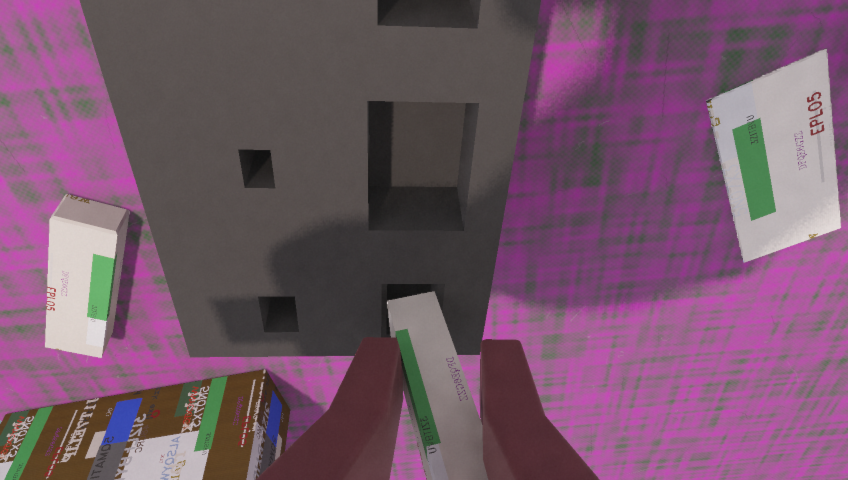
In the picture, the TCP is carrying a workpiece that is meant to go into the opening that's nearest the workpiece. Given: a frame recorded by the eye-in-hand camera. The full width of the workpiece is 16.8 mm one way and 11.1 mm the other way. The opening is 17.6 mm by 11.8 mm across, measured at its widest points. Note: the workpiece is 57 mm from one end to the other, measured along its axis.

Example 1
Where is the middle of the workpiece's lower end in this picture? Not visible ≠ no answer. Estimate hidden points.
(411, 318)

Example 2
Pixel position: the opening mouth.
(411, 314)

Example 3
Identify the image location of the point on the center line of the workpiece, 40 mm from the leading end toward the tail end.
(459, 473)

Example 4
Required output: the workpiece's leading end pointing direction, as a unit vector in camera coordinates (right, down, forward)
[-0.24, -0.64, 0.73]

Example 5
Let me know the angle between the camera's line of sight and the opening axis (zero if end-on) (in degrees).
48°

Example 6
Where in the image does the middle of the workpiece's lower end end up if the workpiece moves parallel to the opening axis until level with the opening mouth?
(411, 314)

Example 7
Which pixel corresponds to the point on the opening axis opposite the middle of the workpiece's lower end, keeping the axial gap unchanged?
(411, 318)

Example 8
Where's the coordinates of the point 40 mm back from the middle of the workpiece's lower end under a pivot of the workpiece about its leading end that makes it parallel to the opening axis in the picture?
(419, 478)

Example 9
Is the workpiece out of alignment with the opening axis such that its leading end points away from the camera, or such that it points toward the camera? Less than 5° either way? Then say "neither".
neither

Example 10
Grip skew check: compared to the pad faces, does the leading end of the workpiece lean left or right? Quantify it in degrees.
left, 17°

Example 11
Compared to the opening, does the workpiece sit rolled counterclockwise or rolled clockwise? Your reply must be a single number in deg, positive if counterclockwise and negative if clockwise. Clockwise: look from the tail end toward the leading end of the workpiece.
5

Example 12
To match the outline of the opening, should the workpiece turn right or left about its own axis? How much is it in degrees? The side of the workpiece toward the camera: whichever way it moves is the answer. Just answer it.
right, 5°

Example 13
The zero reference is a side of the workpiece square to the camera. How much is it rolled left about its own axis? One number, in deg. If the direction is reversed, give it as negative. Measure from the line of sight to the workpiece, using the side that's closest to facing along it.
-8

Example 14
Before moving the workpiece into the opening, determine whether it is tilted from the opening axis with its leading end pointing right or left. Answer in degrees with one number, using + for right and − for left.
-11

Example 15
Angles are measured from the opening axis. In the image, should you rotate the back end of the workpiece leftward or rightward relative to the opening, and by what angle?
Leftward, 11°

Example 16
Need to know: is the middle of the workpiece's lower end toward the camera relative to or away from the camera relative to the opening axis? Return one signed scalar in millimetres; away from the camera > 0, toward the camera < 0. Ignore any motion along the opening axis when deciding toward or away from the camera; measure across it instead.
0

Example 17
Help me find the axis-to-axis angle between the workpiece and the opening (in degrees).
11°
